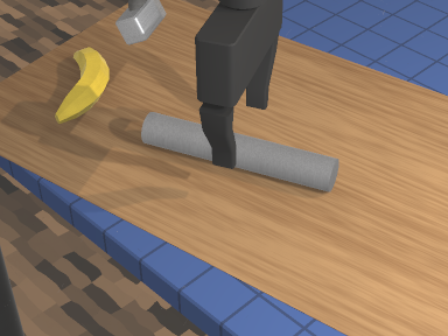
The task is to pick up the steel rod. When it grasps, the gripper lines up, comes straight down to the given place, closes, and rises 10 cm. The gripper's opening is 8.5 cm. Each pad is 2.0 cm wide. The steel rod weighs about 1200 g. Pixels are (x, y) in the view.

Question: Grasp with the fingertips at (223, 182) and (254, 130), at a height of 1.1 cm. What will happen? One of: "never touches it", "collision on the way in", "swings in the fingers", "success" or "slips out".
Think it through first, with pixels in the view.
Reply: Way in: clear.
The fingers overlap it by 2.1 cm from their tips.
Width at the pads: 3.1 cm
Once gripped, the pads press on it head-on.
Weight: about 1200 g
Center of mass: (238, 150), 0.2 cm horizontally from the middle of where it's gripped
The pads can hold that.
Answer: success
